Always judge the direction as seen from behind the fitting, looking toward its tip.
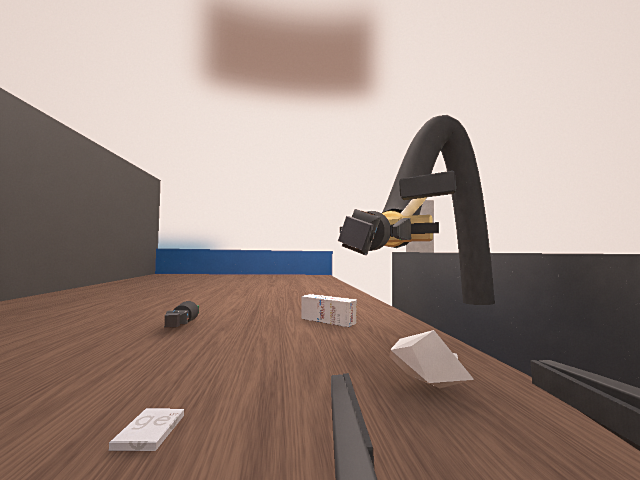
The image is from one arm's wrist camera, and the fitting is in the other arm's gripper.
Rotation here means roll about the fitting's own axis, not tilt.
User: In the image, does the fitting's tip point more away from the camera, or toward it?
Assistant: toward
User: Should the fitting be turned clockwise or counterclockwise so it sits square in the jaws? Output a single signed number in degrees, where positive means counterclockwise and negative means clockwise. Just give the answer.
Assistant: -22
